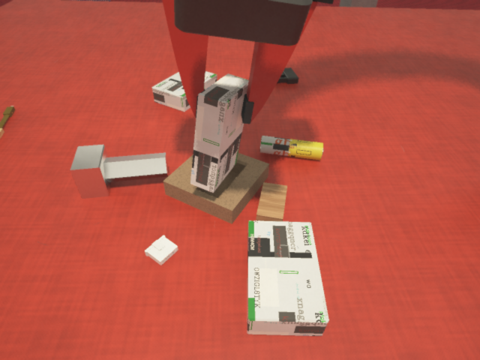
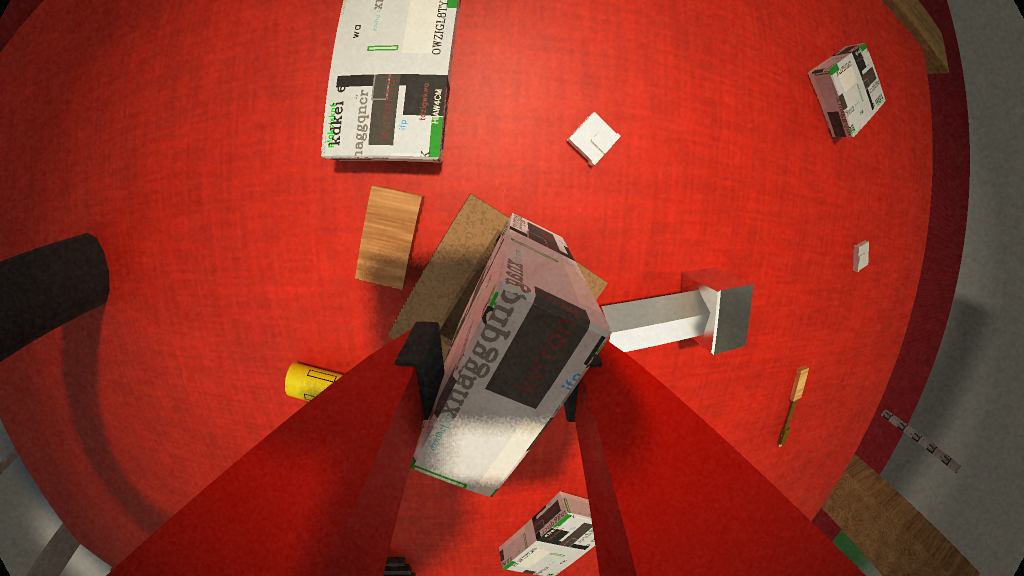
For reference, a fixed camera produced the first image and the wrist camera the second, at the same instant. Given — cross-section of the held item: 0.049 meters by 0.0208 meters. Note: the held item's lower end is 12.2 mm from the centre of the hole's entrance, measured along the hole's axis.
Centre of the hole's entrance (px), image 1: (222, 175)
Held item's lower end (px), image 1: (214, 173)
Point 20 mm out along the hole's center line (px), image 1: (221, 158)
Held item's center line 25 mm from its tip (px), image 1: (218, 149)
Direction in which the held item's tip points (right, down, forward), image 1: [-0.17, 0.78, 0.61]
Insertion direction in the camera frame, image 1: [-0.03, 0.75, 0.67]
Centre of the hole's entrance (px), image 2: (490, 300)
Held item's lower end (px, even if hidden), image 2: (508, 280)
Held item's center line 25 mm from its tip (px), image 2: (506, 305)
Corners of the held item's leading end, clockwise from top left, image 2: (513, 215), (558, 238), (504, 338), (462, 319)
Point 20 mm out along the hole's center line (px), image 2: (493, 317)
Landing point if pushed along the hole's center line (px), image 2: (505, 272)
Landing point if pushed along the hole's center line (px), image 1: (214, 184)
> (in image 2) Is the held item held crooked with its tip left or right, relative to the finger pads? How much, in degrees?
Right, 0.7°
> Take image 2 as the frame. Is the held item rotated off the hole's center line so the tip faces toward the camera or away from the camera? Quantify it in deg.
Toward, 0.8°
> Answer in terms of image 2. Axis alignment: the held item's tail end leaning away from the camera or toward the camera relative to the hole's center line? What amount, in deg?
Away, 0.8°
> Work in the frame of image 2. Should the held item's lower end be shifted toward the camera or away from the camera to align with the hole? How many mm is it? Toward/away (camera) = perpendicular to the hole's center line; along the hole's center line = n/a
Away, 9.8 mm
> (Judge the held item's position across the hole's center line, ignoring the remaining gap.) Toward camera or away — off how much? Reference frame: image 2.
9.8 mm toward the camera.
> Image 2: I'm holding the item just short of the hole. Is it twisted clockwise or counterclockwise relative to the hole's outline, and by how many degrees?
Counterclockwise, 7.1 degrees.
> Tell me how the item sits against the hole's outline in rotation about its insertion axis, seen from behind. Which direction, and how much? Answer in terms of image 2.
Counterclockwise, 7.1 degrees
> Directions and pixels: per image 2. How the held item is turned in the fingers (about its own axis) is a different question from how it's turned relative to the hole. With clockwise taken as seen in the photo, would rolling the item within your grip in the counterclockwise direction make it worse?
No
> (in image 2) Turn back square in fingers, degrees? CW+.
-26.4°
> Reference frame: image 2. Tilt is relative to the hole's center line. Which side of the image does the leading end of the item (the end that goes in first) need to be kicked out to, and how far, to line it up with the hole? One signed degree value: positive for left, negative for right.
8.7°
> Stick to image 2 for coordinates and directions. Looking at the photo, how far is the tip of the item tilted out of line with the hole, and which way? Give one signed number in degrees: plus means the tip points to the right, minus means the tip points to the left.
8.7°
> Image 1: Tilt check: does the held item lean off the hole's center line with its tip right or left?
Left
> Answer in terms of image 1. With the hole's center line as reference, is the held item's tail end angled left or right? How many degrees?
Right, 8.2°
